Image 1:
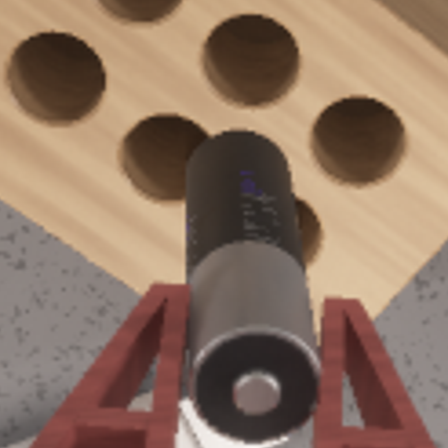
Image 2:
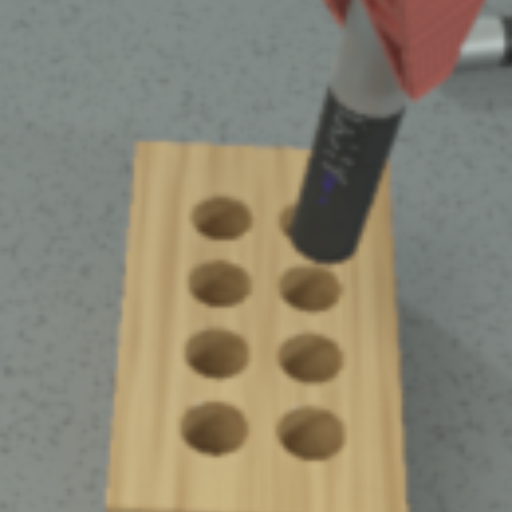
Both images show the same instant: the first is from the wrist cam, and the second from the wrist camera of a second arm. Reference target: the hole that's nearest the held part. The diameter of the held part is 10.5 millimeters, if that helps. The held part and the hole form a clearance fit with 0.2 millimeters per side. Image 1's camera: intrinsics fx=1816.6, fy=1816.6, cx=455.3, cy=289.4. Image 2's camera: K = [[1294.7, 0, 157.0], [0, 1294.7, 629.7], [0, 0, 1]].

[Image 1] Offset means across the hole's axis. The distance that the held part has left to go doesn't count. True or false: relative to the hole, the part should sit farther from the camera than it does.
False
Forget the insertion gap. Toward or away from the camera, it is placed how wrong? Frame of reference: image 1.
Too far away from the camera
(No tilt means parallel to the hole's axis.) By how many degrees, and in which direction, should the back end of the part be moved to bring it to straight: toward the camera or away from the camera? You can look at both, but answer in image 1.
3°, away from the camera
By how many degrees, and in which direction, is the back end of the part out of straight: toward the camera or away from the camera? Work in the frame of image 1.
3°, toward the camera
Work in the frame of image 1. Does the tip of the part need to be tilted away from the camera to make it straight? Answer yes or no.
no
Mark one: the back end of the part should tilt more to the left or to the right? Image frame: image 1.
left
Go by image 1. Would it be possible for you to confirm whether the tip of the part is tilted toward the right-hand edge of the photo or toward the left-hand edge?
It is tilted toward the left-hand edge.
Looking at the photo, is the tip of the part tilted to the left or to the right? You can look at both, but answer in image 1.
To the left.
